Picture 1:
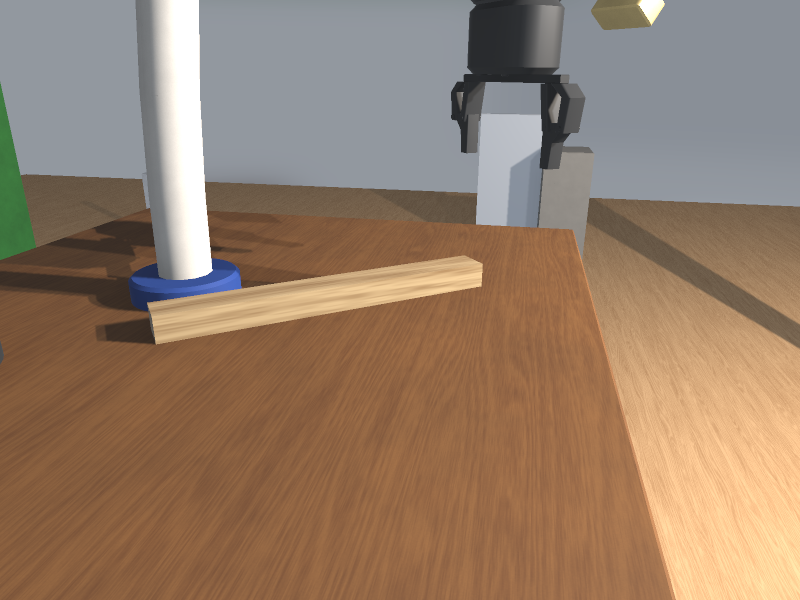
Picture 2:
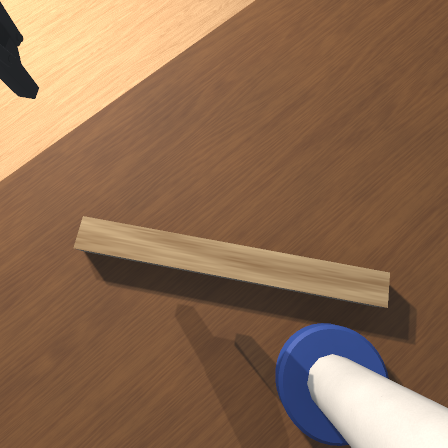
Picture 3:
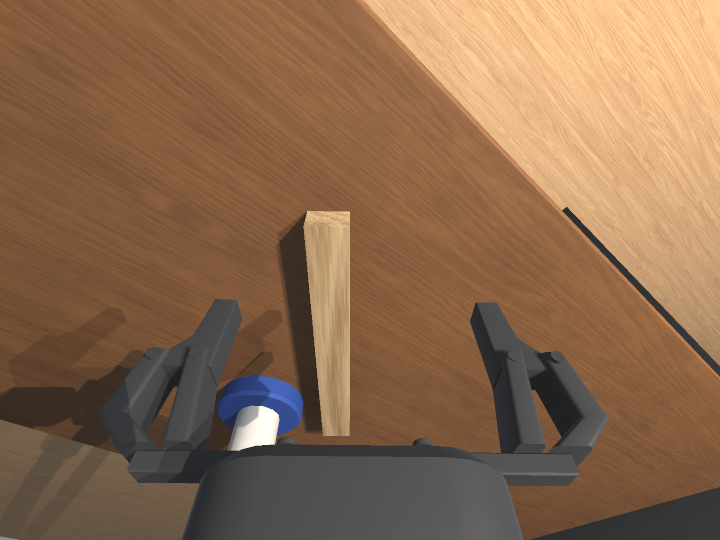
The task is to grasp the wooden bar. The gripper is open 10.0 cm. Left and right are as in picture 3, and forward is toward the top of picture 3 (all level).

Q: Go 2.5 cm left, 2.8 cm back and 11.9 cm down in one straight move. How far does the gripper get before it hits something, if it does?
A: About 11.7 cm
